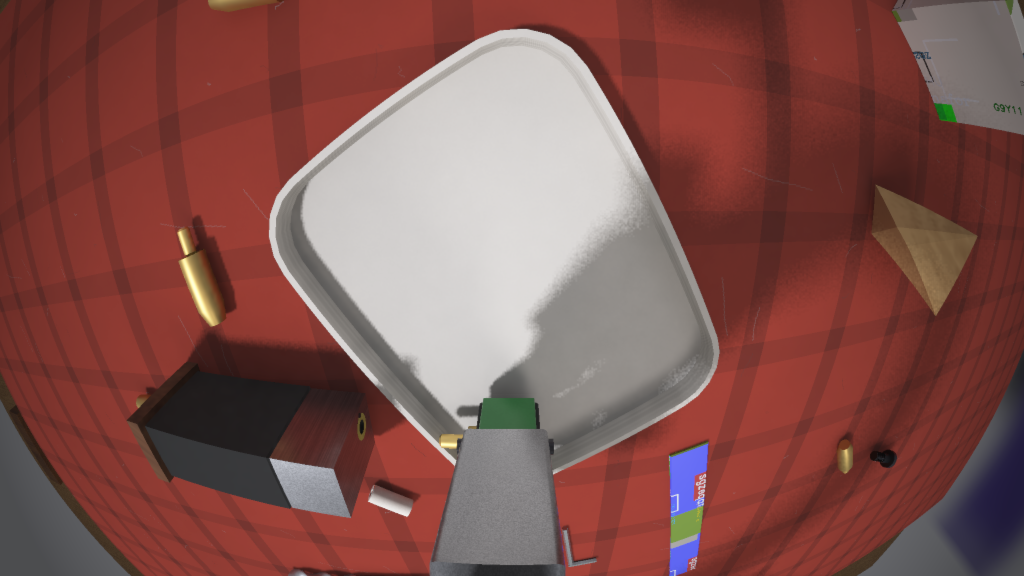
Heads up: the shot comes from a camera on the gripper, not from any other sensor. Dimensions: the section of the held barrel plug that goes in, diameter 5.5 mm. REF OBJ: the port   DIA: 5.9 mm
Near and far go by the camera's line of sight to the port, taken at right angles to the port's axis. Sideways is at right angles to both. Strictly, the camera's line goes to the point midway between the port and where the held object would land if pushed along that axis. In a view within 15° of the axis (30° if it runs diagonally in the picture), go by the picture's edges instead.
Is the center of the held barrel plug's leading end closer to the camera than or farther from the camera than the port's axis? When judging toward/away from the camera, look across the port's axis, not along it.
farther
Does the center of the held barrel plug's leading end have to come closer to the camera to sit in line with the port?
yes
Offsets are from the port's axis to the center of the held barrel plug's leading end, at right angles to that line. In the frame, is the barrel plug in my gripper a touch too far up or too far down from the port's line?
down
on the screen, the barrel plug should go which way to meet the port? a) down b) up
b
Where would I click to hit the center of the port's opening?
[361, 426]
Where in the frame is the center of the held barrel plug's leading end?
[440, 440]
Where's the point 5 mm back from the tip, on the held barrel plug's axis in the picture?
[453, 441]
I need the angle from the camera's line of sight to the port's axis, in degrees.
72
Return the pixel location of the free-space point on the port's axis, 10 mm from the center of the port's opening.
[386, 428]
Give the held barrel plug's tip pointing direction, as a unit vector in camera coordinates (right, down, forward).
[-1.00, 0.01, 0.02]
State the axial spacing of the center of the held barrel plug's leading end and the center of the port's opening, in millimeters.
30.6
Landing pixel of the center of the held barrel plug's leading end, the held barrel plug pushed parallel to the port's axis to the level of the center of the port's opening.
[362, 435]
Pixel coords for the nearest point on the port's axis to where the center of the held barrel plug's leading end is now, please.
[439, 432]
